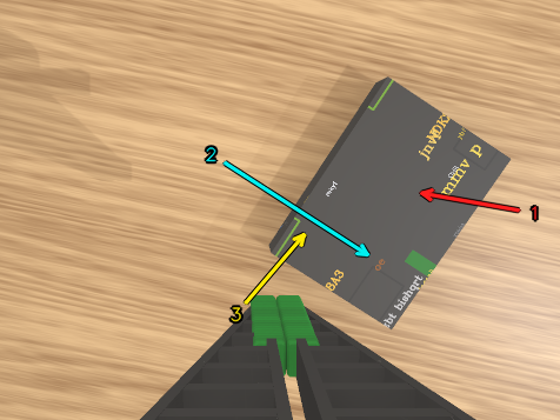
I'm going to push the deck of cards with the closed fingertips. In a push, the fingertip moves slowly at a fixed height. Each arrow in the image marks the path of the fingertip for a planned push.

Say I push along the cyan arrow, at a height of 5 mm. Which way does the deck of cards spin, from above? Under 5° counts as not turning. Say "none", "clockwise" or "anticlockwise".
anticlockwise
